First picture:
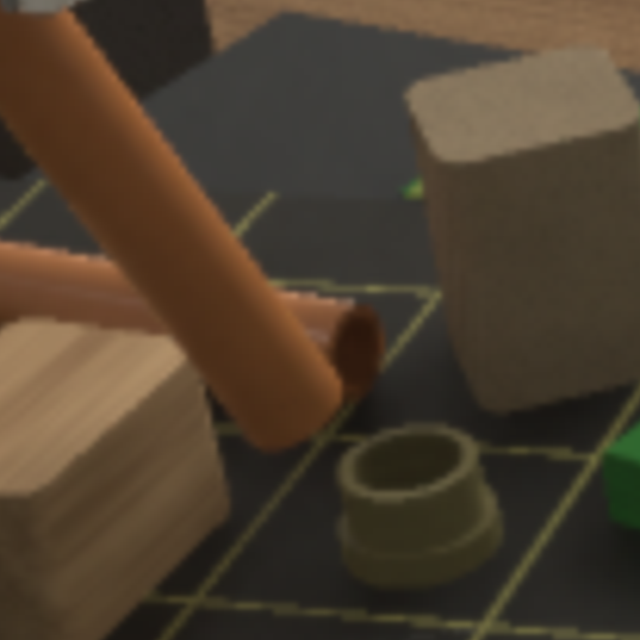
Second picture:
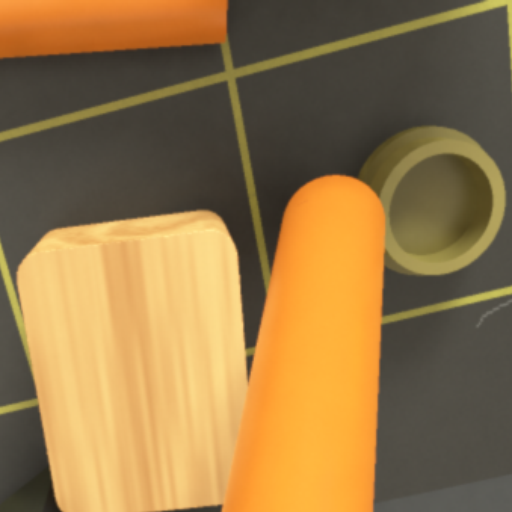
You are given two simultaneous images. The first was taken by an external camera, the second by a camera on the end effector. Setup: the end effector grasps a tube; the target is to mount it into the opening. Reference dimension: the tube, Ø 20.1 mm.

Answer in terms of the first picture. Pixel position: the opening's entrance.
[407, 461]

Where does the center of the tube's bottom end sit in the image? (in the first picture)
[295, 410]

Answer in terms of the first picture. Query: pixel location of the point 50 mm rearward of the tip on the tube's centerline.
[154, 223]

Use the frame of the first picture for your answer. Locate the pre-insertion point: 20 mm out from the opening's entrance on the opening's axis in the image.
[389, 370]

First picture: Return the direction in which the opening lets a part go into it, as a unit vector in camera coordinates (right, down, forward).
[0.07, 0.87, 0.48]

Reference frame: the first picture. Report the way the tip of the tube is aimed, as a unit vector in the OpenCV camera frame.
[0.37, 0.70, 0.61]

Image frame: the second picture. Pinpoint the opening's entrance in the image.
[440, 209]

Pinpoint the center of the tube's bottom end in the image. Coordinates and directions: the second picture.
[333, 226]

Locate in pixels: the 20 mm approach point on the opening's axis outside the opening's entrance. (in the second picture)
[468, 220]

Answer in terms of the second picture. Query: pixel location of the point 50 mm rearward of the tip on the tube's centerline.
[315, 363]

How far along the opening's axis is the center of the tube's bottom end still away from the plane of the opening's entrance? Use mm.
8 mm

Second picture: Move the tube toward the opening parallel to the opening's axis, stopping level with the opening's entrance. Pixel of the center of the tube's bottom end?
[327, 221]

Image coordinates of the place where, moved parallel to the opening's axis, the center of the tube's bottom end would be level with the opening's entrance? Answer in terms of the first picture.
[302, 444]

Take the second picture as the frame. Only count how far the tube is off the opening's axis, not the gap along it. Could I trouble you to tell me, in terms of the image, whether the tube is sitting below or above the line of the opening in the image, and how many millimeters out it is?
Below, 2 mm

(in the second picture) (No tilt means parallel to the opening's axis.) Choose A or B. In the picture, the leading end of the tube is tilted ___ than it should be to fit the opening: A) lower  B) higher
B

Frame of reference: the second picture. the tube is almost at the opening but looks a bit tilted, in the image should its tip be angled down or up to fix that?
its tip should be angled down.

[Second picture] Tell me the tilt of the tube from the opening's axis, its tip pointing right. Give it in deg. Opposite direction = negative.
10

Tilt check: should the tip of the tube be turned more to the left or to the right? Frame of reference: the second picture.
left

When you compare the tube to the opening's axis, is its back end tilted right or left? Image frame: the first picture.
Left

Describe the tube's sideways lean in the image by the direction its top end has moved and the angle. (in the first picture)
Left, 20°
